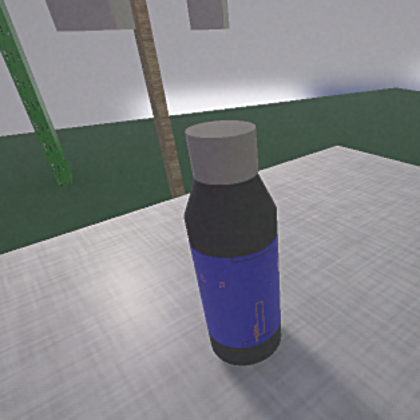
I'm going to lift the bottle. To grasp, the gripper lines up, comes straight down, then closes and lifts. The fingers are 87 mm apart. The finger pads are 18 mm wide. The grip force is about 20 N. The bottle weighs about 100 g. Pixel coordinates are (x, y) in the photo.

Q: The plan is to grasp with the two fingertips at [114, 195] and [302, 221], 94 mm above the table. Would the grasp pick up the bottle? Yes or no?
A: No
